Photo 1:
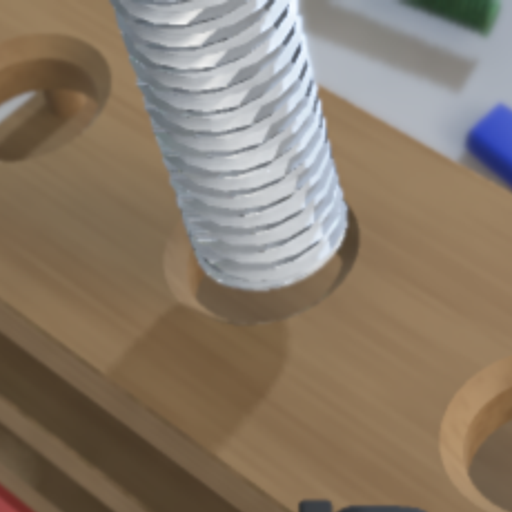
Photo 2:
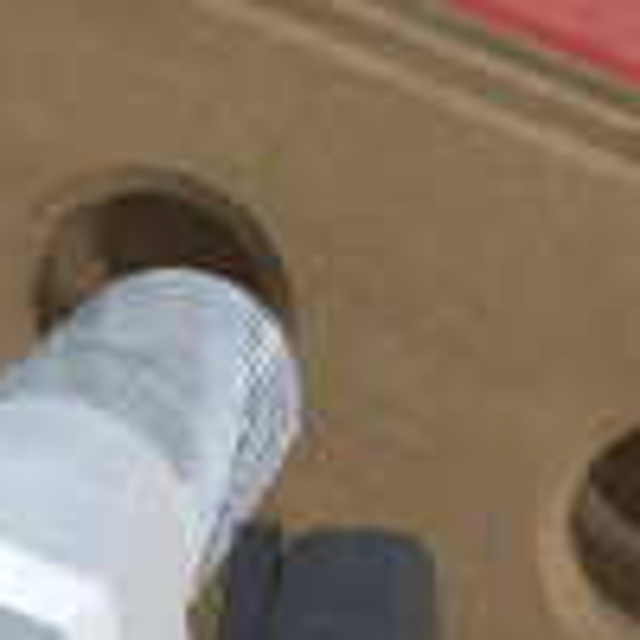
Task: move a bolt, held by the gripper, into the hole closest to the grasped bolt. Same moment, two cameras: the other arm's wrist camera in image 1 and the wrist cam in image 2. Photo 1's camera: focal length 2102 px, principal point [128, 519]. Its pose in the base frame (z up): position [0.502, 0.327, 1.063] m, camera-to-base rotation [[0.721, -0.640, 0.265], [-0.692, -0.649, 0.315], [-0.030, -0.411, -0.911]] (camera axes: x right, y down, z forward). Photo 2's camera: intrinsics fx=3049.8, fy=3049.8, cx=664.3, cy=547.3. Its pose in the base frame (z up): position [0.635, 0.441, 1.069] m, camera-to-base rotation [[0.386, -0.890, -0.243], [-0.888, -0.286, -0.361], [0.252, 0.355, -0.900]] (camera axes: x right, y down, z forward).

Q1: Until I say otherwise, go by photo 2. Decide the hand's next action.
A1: Move the bolt 3.5 mm to the left and 3.0 mm toward the top of the picture. Then push it straight in.
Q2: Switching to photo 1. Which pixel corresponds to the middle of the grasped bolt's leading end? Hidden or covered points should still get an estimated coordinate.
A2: [270, 234]
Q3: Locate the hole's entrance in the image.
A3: [260, 248]
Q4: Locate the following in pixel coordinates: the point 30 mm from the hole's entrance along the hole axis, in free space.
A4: [205, 26]
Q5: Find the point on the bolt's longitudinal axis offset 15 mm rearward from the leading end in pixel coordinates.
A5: [239, 124]
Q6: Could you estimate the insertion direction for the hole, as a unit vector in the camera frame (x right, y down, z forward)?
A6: [0.22, 0.57, 0.79]
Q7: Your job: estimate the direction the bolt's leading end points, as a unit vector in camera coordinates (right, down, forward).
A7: [0.25, 0.58, 0.78]
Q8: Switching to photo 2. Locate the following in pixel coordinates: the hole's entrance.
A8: [138, 321]
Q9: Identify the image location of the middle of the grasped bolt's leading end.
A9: [179, 388]
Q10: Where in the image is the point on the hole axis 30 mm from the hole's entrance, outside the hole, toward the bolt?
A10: [48, 425]
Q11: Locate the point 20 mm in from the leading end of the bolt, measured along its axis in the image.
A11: [114, 464]
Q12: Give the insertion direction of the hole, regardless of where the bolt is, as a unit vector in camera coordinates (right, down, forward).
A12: [0.00, -0.26, 0.96]
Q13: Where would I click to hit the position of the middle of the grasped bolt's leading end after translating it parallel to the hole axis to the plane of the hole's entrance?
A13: [194, 367]
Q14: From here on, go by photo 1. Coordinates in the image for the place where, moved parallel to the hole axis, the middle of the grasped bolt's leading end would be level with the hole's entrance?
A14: [280, 276]
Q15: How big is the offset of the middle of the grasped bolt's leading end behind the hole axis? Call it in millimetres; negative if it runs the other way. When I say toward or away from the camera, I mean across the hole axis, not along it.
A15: -4.4
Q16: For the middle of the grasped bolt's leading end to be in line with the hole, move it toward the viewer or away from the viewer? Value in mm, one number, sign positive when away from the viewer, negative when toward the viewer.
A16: 4.4
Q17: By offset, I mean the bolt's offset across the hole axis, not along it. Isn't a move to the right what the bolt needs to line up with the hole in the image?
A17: No
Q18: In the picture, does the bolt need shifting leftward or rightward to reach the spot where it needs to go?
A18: It needs shifting leftward.
